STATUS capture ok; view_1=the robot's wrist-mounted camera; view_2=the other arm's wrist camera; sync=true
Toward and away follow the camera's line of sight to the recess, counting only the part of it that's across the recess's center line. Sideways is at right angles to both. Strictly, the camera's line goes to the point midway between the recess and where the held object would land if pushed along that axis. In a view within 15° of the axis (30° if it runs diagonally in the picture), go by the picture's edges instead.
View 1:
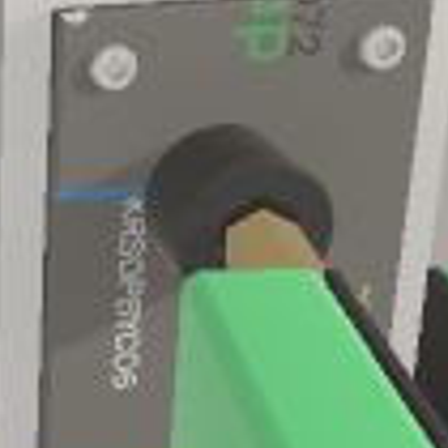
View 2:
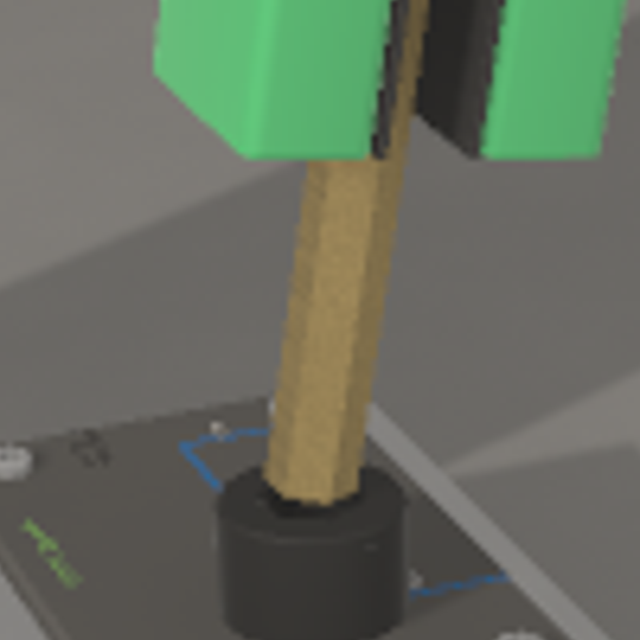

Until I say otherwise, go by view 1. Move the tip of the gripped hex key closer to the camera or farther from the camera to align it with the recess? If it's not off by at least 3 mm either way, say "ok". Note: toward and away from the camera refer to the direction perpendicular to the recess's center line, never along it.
ok

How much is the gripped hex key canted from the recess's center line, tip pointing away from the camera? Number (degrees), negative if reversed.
6.6

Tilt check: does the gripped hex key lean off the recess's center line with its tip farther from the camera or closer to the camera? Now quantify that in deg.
farther, 6.6°

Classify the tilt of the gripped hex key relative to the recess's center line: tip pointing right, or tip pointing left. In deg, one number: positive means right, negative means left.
6.3

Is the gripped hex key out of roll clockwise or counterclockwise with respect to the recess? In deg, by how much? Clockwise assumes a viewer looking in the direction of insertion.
counterclockwise, 3.3°
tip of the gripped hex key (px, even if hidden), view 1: (259,242)
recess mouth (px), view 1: (257,237)
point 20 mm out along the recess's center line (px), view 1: (352,333)
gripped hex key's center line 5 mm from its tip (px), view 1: (273,264)
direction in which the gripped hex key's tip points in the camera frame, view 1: [0.01, -0.39, 0.92]
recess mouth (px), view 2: (311,496)
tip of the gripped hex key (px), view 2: (310,488)
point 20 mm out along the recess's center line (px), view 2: (306,269)
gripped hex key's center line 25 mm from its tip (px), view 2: (351,197)
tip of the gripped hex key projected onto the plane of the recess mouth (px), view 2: (310,495)
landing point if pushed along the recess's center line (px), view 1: (257,240)
